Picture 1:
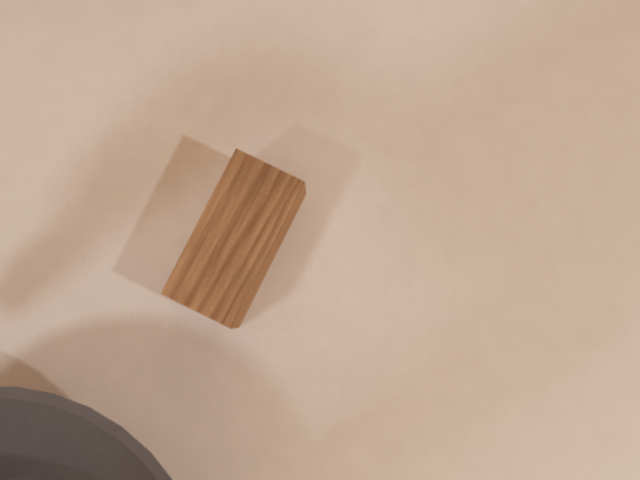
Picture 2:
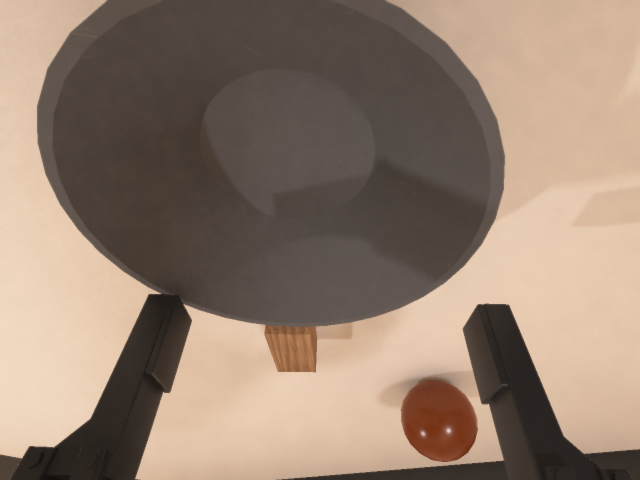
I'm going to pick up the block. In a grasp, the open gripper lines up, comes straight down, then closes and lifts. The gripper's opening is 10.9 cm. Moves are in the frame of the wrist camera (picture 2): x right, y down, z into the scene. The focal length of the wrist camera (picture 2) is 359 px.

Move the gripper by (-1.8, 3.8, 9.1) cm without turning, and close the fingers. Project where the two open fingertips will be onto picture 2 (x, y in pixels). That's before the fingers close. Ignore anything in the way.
(210, 340) and (380, 345)

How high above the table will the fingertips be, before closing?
1.6 cm

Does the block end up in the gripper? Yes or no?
Yes
